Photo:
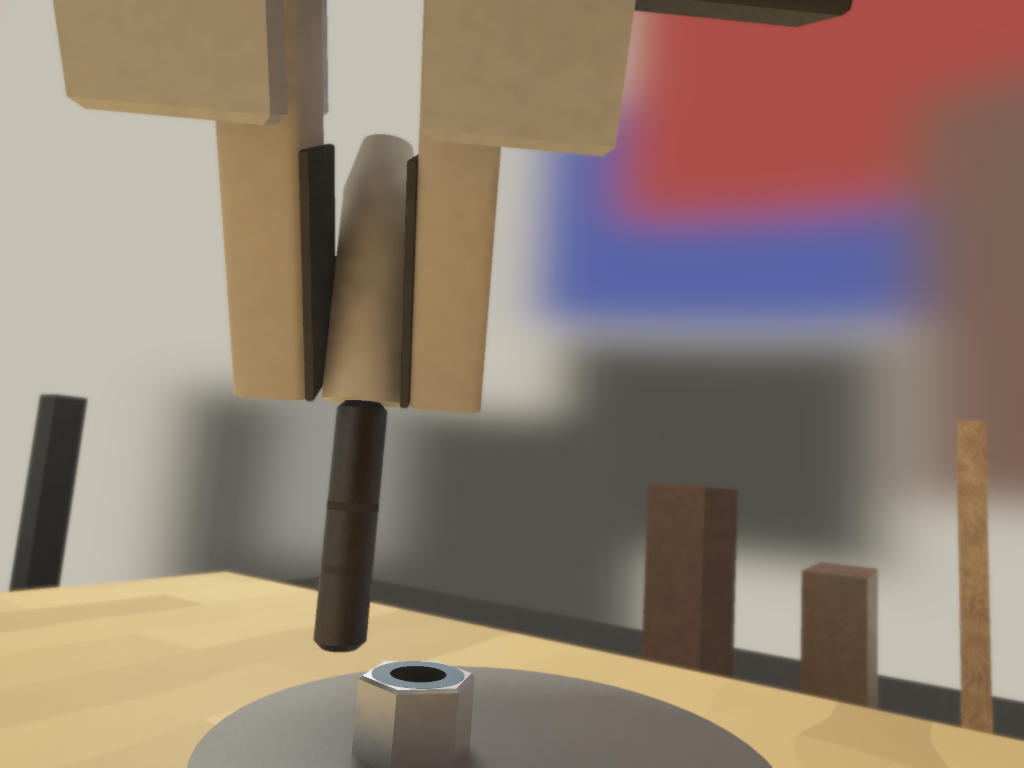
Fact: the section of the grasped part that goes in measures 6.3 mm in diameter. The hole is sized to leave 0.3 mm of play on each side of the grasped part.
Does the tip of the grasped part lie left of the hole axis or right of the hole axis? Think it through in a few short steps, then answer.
Bottom at [339, 647], hole at [418, 674]
Gap along the axis ≈ 2.8 mm
Pushed straight in, it lands at [337, 672]
Its miss has a component of 81.4 px left
Scale that way ≈ 8.34 px/mm
Offset = 81.4 / 8.34 = 9.8 mm
Answer: left
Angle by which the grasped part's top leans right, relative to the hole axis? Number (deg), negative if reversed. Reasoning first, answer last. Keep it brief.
Bottom at [339, 647]
50 mm back along its center line: [377, 250]
If it were straight, that would be at [377, 250]
The difference has a component of 0.0 px right
At about 7.81 px/mm, that's 0.0 / 7.81 = 0.0 mm
Its top leans asin(0.0 / 50) = 0° that way
Answer: 0
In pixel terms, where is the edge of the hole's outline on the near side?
[419, 682]
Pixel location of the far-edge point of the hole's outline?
[417, 666]
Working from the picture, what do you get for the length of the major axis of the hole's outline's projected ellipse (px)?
57 px
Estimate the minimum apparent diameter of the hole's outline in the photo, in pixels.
16 px
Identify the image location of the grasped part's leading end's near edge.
[337, 652]
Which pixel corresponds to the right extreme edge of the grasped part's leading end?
[358, 648]
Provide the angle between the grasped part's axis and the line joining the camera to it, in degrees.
76°
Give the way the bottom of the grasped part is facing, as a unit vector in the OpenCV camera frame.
[-0.07, 0.99, -0.13]
